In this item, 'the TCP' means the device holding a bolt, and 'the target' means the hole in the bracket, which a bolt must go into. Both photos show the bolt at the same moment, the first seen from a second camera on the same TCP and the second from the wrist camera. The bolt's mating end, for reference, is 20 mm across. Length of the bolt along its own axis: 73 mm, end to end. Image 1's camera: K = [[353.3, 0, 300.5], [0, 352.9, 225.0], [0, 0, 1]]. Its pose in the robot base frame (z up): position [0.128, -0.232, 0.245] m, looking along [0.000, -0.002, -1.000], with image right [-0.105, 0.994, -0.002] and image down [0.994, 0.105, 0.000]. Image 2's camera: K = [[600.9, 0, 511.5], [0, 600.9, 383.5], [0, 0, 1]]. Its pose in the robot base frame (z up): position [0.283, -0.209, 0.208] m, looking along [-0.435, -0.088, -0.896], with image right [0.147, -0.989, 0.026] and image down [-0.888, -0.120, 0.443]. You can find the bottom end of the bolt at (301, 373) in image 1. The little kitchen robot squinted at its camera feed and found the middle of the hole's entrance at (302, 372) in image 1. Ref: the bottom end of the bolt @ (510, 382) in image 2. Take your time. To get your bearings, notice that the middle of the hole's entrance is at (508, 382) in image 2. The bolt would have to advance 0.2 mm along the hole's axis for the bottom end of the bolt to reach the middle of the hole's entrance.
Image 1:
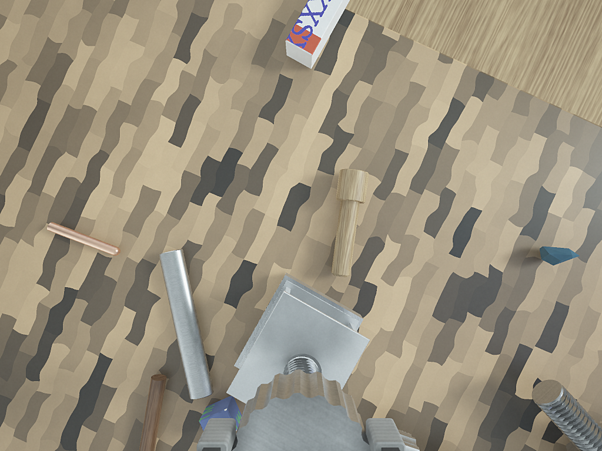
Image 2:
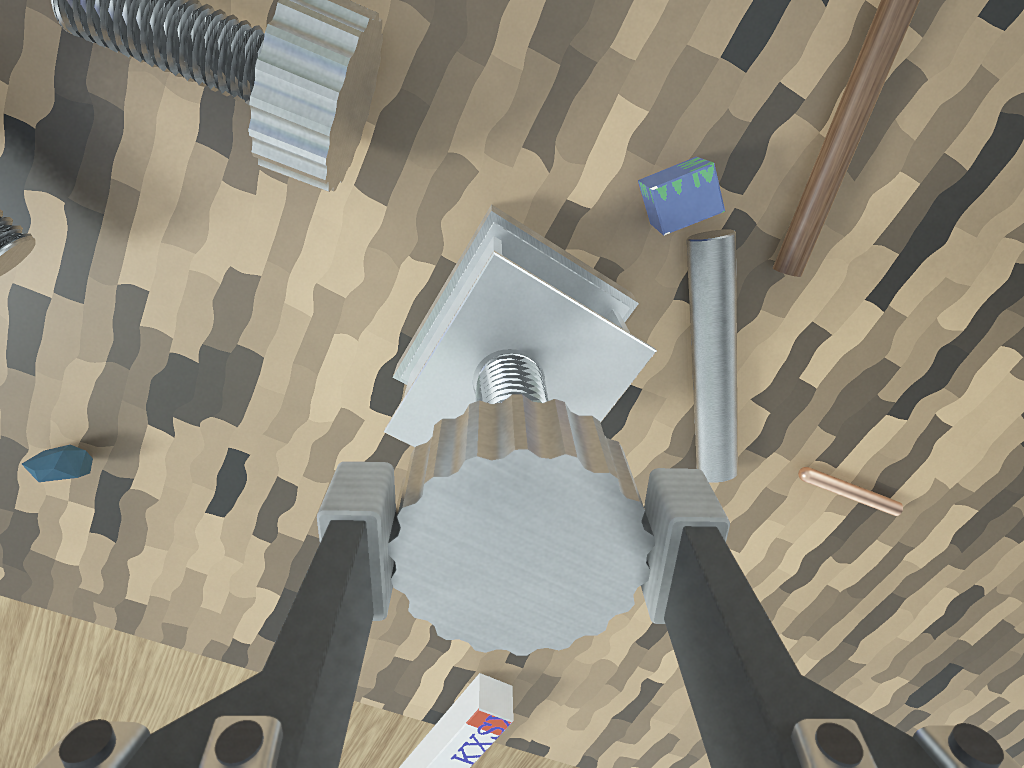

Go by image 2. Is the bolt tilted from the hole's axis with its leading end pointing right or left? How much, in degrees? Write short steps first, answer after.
Leading end at (510, 382)
50 mm back along its center line: (517, 485)
If it were straight, that would be at (516, 485)
The difference has a component of 0.6 px right
At about 4.66 px/mm, that's 0.6 / 4.66 = 0.1 mm
Its rear end leans asin(0.1 / 50) = 0° that way
Final answer: 0 degrees
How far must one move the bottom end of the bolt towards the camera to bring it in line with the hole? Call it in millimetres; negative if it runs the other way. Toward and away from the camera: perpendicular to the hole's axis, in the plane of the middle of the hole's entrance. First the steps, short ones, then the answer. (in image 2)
Image 2: leading end at (510, 382), hole at (508, 382)
Image 1: leading end at (301, 373), hole at (302, 372)
Let g be the gap along the axis, d the offset away from image 2's camera, and s the offset to the right in image 2
s ≈ 0.5 mm
In image 2 it looks 0.0 mm out along the axis: 0.44 g + 0.9 d = 0.0
In image 1 it looks 0.1 mm out along the axis: 0.39 g - 0.92 d + 0.08 s = 0.1
Solving: g = 0.1 mm, d = 0.0 mm
Final answer: 0.0
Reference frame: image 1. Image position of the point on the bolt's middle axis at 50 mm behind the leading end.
(301, 425)
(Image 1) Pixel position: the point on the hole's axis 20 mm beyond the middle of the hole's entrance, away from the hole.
(302, 390)
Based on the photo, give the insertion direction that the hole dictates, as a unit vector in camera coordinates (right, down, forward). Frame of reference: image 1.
[0.00, 0.00, 1.00]
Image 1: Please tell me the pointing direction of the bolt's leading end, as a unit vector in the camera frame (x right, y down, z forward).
[0.00, 0.00, 1.00]
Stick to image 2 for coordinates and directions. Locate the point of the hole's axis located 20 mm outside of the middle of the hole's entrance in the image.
(510, 416)
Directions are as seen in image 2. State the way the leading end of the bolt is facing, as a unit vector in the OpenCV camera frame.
[-0.03, -0.44, 0.90]
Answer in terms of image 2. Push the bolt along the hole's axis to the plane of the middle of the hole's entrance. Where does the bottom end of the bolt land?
(510, 382)
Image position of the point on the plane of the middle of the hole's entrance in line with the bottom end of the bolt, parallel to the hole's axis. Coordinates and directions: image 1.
(301, 373)
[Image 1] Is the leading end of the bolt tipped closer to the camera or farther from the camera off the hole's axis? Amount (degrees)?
0 degrees
